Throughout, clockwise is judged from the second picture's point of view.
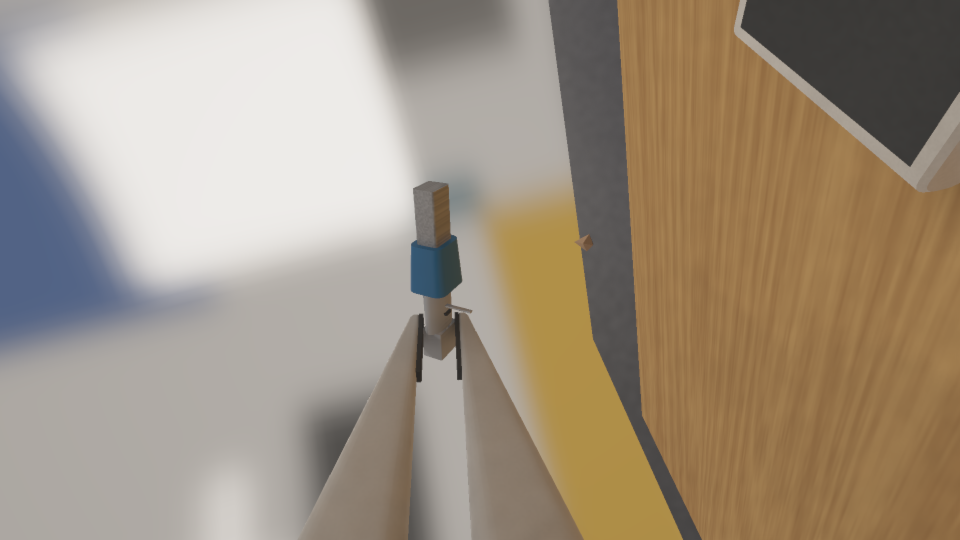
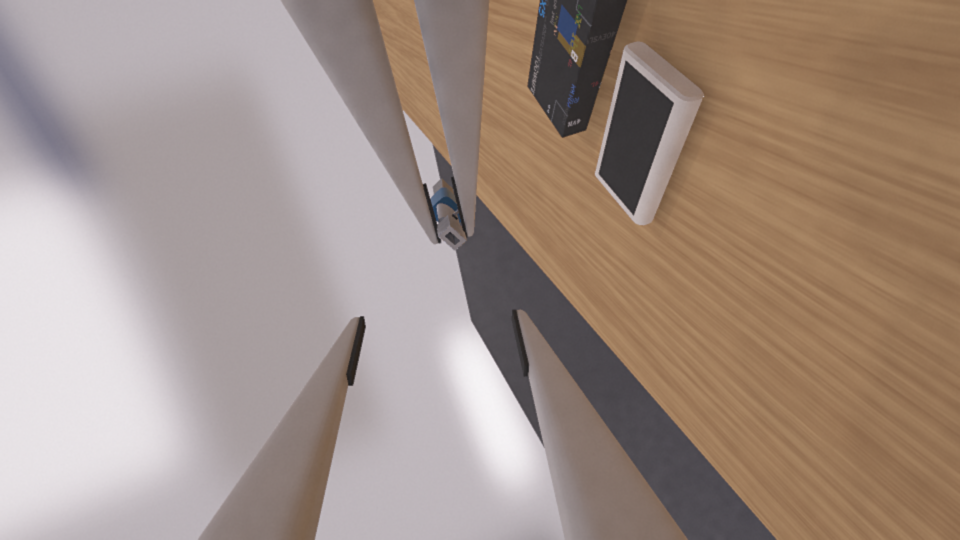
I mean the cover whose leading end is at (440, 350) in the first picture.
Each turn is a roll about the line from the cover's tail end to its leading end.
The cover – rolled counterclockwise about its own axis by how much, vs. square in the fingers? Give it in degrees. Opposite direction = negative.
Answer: 31
